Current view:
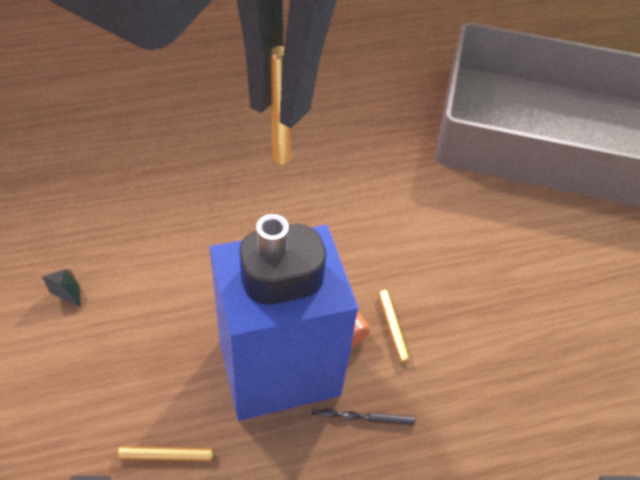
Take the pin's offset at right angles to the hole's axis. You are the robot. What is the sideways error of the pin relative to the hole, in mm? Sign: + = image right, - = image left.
+3.0 mm

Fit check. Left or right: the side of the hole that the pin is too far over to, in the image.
Right

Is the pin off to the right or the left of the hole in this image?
The right

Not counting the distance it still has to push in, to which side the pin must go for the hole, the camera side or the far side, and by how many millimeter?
To the far side, 1.3 mm.

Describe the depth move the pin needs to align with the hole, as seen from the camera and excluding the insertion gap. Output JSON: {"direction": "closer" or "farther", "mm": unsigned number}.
{"direction": "farther", "mm": 1.3}

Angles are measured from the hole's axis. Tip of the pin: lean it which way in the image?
Left

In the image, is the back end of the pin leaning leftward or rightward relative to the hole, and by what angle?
Leftward, 1.8°
